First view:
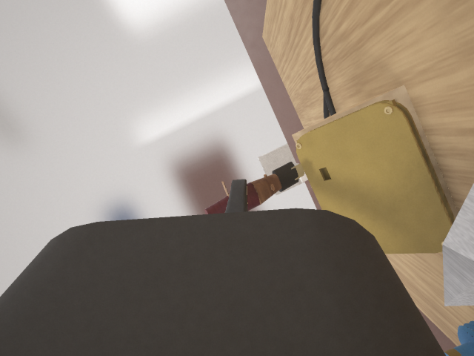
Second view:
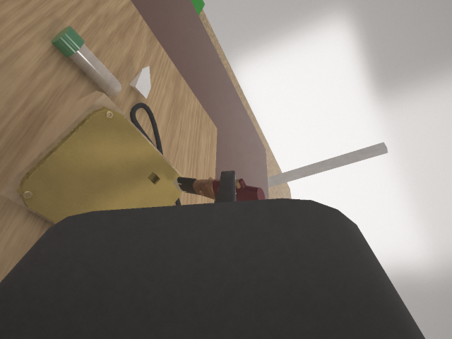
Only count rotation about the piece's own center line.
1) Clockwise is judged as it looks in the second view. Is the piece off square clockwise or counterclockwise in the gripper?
Counterclockwise

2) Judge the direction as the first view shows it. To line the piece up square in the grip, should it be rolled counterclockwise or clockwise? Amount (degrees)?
17 degrees clockwise
